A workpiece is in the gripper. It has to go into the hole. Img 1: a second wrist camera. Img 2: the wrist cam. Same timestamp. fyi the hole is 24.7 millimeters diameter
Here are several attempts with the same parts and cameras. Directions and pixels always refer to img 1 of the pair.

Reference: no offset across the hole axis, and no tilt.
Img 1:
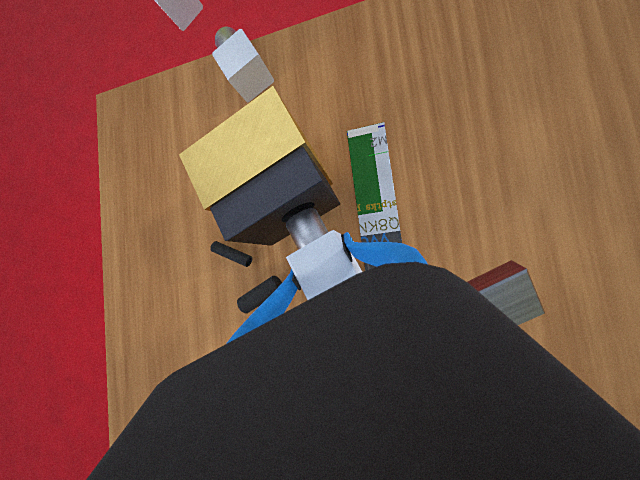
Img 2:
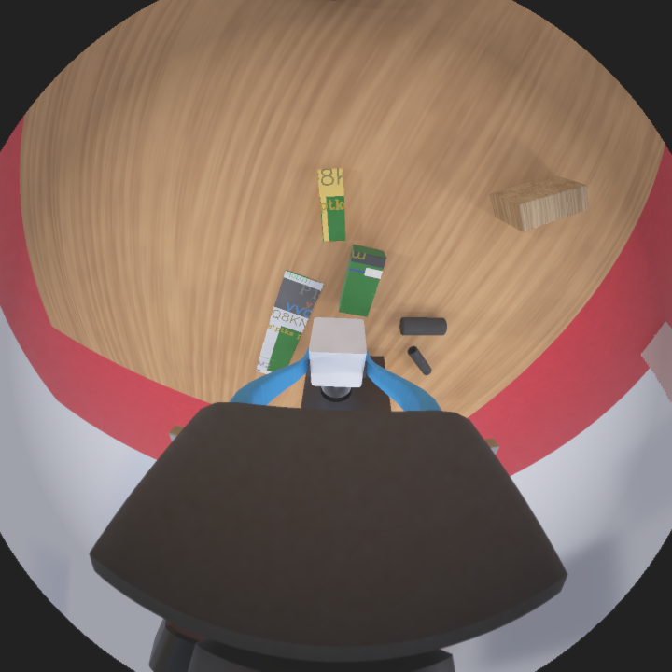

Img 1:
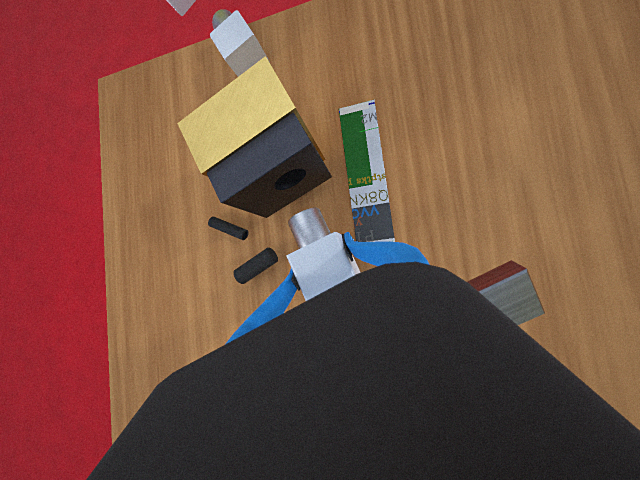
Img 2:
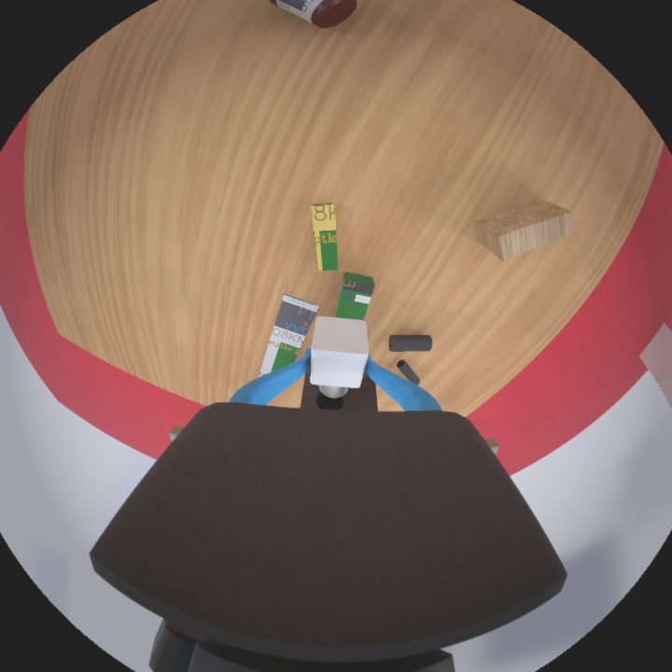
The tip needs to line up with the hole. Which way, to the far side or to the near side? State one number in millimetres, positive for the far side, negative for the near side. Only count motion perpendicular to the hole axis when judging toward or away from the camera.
5.8
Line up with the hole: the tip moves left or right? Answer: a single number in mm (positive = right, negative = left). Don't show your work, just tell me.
3.8
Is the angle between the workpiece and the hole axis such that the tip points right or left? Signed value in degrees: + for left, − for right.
-4
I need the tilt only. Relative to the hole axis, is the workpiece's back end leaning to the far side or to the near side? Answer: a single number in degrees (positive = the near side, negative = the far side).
-2
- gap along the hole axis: 29.0 mm

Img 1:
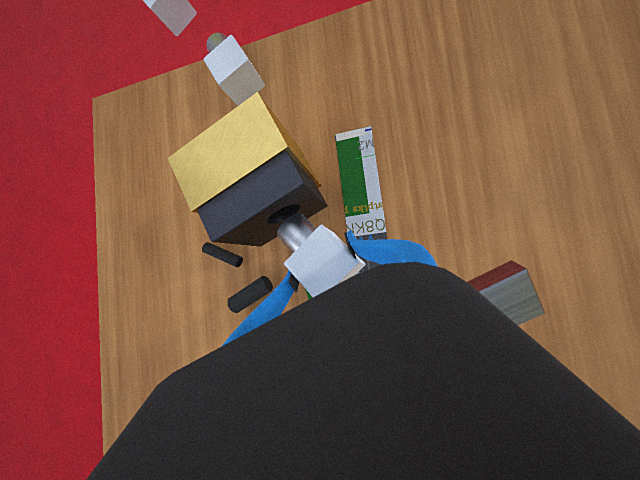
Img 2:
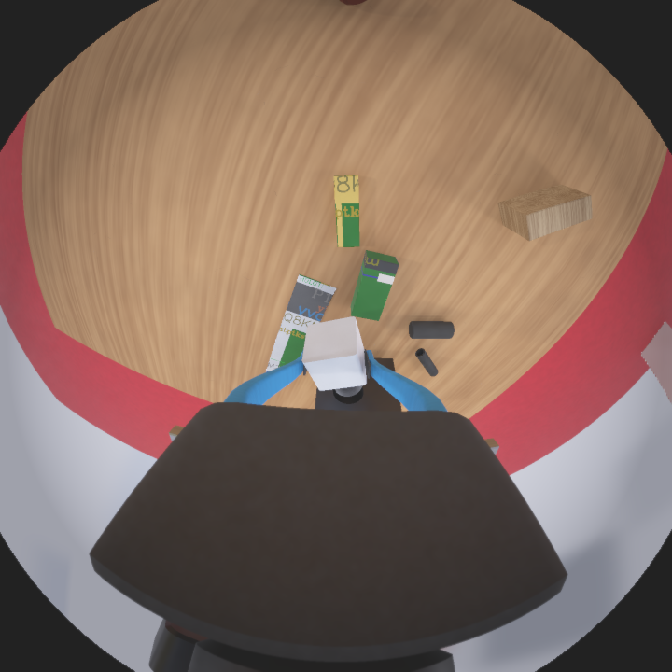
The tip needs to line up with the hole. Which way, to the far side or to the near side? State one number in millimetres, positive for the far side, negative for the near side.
0.0
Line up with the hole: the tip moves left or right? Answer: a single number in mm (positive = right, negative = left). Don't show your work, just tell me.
0.0
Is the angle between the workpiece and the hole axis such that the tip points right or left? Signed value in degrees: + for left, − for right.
15
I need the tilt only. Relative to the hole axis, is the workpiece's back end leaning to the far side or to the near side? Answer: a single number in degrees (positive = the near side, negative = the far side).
9
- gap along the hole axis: 8.6 mm

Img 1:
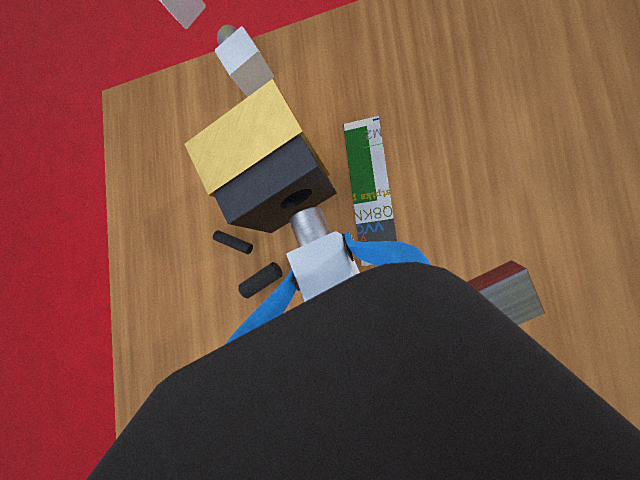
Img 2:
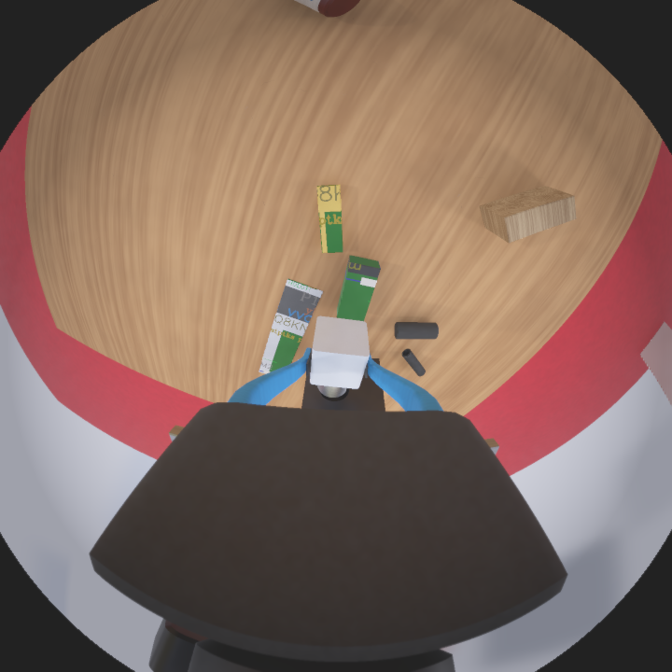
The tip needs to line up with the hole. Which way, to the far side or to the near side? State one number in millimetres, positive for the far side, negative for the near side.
8.8
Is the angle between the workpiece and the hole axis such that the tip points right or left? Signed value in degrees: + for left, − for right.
-6
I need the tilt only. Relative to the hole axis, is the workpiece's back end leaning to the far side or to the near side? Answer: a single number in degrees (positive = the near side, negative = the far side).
-1
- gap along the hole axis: 15.6 mm

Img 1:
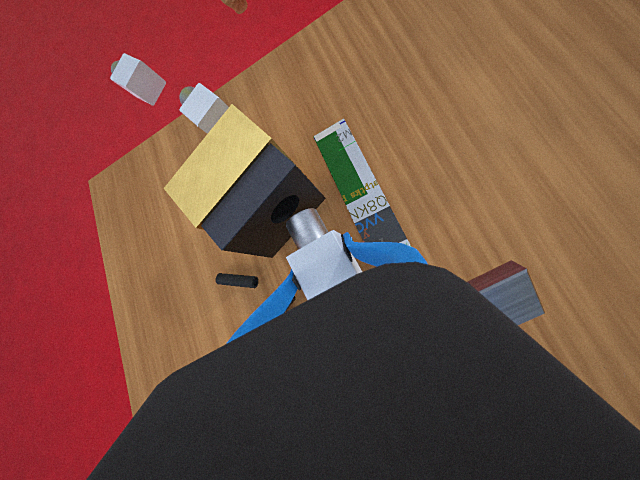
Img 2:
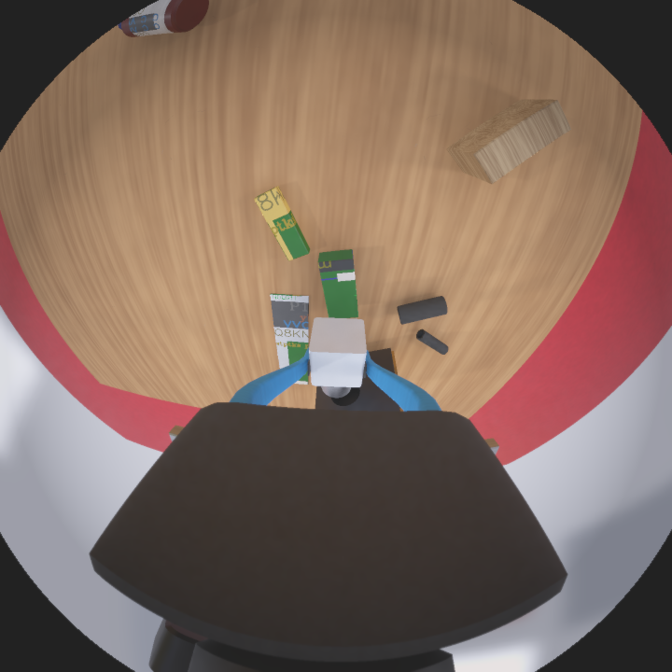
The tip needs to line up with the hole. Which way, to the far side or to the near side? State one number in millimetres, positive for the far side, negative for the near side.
1.6
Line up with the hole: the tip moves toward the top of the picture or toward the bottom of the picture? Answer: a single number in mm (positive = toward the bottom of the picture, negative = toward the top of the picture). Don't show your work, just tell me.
3.5
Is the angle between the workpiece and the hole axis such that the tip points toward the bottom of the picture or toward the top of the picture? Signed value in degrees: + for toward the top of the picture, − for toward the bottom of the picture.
17
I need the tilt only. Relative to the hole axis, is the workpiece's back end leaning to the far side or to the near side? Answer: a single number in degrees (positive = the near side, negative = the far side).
-8
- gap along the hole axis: 12.7 mm
